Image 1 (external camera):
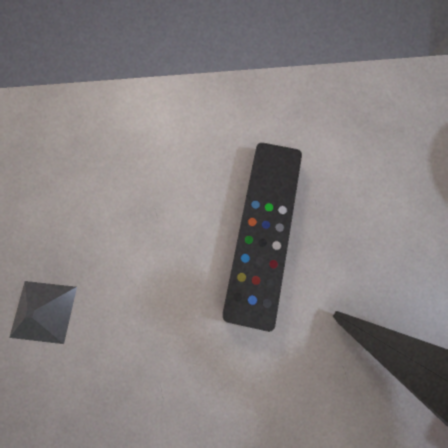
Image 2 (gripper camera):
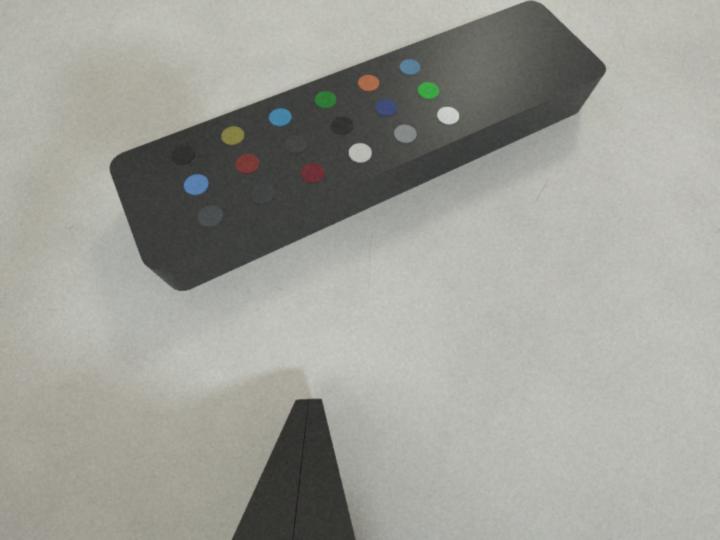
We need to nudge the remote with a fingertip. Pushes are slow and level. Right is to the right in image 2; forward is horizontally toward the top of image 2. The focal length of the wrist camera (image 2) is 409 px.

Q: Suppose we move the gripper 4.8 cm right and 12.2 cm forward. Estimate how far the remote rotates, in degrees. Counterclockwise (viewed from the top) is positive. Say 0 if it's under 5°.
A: 21

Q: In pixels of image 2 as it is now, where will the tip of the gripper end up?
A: (453, 75)

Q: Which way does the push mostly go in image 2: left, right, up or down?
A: up

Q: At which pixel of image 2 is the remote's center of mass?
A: (374, 131)
